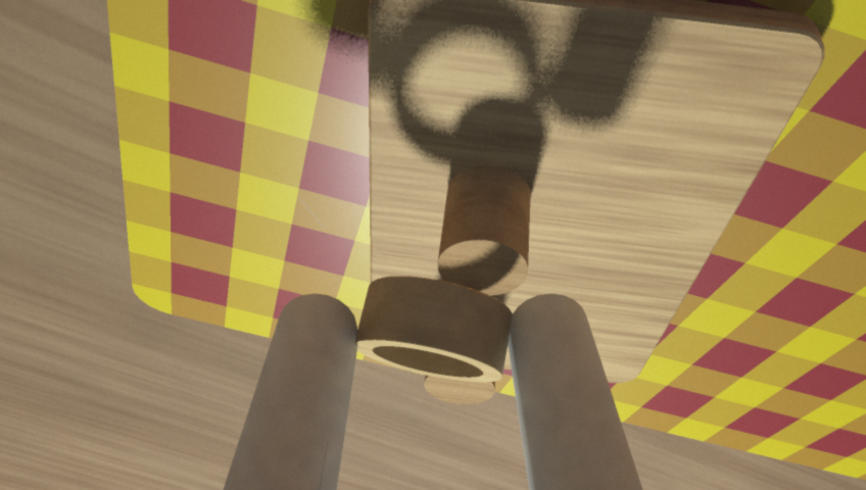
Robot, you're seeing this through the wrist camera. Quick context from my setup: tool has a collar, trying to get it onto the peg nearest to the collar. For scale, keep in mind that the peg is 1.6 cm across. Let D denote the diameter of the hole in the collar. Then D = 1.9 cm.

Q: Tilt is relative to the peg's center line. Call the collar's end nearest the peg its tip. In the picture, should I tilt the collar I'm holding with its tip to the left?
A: Yes
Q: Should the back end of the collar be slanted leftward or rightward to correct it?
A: It should be slanted rightward.
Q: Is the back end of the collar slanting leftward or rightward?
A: It slants leftward.
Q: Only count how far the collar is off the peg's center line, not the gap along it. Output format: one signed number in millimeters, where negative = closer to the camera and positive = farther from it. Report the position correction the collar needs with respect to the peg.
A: -0.7
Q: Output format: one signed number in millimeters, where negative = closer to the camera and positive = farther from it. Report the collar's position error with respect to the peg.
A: 0.7
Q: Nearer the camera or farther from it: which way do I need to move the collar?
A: Nearer the camera.
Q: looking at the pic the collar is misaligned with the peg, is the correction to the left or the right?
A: to the right
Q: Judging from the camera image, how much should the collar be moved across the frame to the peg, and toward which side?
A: 6.7 mm toward the right
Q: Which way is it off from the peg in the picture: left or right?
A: Left
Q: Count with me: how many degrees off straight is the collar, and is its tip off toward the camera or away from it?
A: 19.1 degrees, toward the camera.
